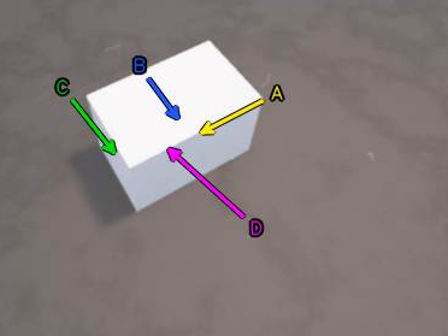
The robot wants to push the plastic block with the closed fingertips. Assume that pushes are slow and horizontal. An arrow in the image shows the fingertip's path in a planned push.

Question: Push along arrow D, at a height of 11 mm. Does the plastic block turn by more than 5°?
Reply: Yes
